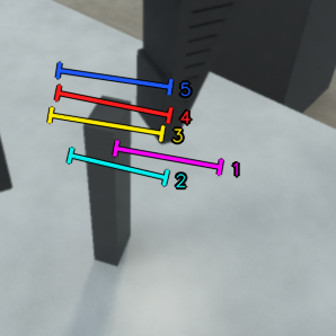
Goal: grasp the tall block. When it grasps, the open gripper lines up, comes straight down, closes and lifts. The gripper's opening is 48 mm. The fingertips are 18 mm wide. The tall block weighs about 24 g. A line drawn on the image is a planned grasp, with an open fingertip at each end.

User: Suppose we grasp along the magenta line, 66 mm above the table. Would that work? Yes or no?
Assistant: No
